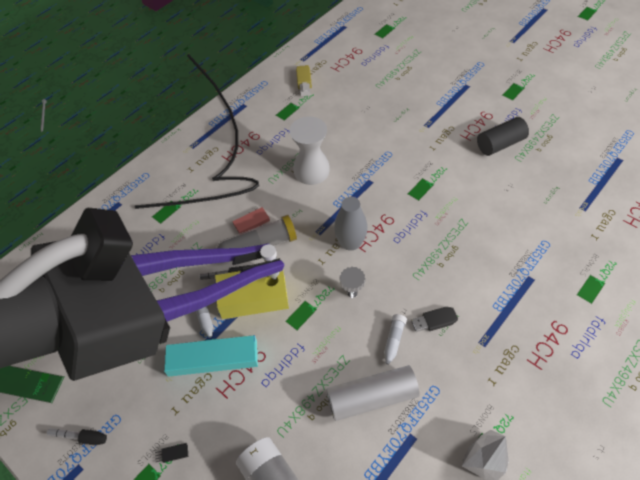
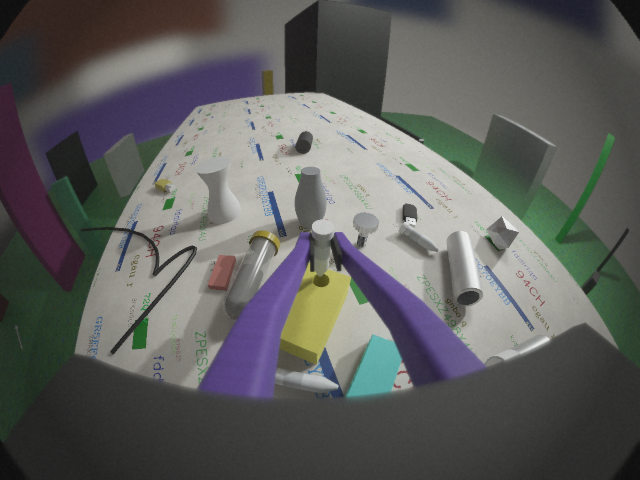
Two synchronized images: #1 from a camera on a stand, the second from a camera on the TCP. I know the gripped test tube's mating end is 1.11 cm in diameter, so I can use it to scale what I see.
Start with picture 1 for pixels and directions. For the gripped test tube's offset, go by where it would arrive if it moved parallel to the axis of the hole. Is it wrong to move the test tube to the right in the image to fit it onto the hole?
Yes

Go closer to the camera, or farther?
Closer.
